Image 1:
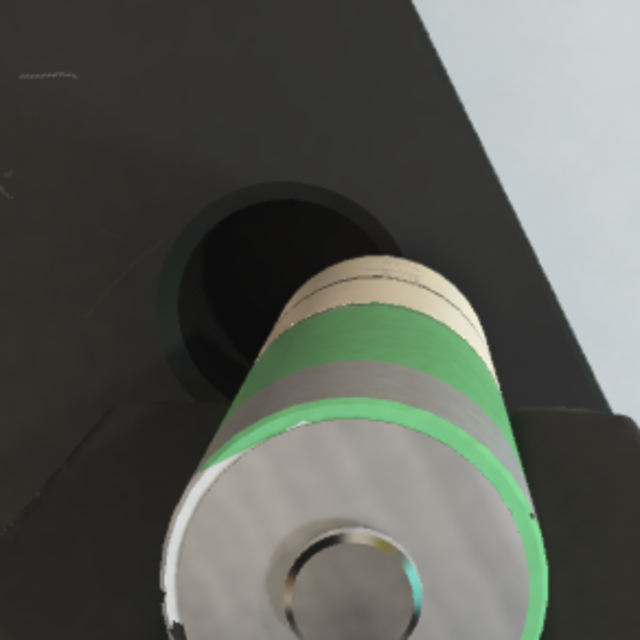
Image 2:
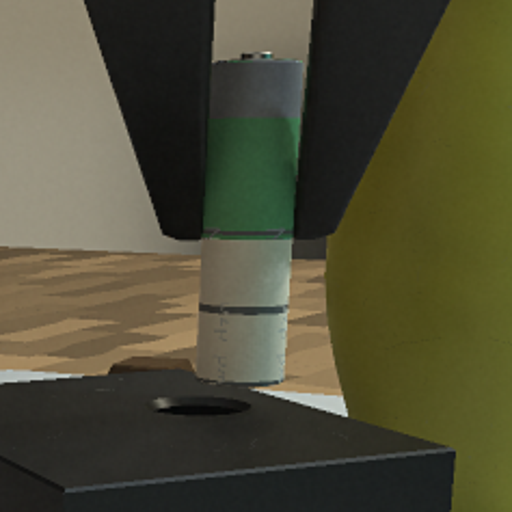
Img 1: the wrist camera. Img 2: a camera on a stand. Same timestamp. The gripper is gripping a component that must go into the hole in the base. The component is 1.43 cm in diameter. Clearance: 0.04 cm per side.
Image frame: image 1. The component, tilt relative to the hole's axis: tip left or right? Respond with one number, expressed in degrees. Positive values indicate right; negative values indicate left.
-1

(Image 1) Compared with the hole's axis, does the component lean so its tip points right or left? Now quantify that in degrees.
1 degree left

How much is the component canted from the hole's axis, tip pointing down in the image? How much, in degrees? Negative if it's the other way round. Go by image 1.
1

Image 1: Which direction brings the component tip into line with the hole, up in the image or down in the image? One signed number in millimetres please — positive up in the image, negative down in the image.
3

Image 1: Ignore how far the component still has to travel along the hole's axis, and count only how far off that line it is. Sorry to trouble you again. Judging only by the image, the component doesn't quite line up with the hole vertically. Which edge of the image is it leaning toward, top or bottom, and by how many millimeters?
Bottom, 3 mm

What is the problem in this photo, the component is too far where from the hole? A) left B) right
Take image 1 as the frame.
B

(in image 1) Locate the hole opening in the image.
(286, 313)

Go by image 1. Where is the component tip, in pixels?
(378, 363)

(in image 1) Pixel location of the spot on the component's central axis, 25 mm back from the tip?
(369, 444)

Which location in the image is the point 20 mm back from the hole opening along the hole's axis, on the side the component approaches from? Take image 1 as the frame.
(256, 370)

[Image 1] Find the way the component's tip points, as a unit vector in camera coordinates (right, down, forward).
[0.00, -0.23, 0.97]

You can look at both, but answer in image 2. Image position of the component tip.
(239, 381)

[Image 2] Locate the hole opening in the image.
(197, 405)

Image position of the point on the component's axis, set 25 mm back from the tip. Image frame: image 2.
(247, 225)

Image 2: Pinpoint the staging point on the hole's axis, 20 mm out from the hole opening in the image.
(201, 284)

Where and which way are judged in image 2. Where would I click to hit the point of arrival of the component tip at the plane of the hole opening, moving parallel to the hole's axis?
(237, 408)

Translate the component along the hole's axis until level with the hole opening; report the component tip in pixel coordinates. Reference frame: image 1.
(380, 350)
